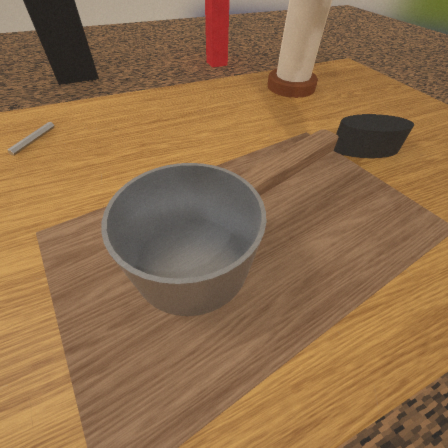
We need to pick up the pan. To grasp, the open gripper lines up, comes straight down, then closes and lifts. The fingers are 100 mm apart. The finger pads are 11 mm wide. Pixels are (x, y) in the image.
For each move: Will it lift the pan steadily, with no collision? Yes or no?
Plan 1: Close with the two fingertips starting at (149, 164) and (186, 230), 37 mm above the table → Yes
